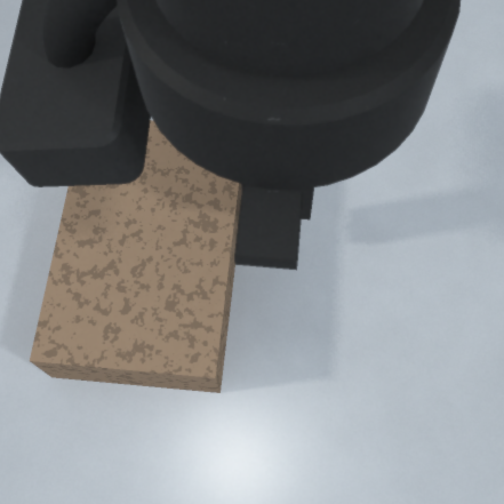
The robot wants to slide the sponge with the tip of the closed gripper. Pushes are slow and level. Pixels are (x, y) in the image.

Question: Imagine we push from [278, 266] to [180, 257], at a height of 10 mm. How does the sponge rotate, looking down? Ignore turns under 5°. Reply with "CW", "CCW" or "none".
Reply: none
